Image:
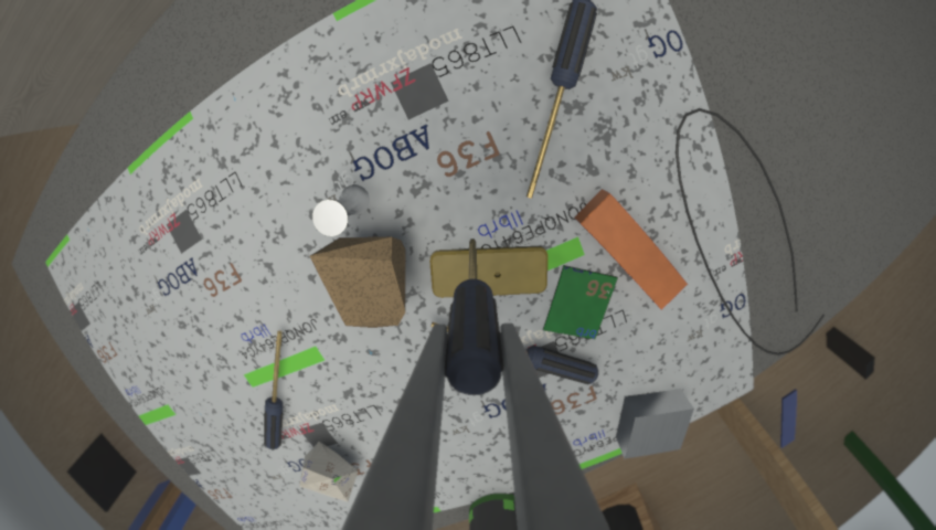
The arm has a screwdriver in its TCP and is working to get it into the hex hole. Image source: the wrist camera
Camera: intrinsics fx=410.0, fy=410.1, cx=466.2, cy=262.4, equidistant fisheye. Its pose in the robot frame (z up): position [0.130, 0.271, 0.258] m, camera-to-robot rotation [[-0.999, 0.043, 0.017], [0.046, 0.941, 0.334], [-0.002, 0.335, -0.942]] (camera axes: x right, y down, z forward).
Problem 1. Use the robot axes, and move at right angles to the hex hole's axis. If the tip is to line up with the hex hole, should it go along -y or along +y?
+y
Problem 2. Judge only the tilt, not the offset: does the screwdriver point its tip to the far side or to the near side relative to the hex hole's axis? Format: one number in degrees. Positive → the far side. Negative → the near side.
-1
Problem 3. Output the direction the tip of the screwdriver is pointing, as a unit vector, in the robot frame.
[-0.01, -0.02, -1.00]
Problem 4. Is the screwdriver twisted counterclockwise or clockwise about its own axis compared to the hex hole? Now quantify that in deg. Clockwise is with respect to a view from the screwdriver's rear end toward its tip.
Hard to tell from this view: somewhere between 10° clockwise and 35° counterclockwise. A closer look or another angle would help.
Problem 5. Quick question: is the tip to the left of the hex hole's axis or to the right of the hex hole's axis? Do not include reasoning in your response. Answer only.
left
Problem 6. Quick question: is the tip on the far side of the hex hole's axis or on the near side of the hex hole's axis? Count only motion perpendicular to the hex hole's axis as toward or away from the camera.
near side
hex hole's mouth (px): (497, 275)
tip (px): (472, 241)
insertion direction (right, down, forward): [0.00, -0.33, 0.94]
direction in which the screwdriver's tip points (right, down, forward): [0.01, -0.35, 0.94]
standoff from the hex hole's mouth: 0.0242 m
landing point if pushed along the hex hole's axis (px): (472, 230)
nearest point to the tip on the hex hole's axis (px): (500, 289)
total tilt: 1°
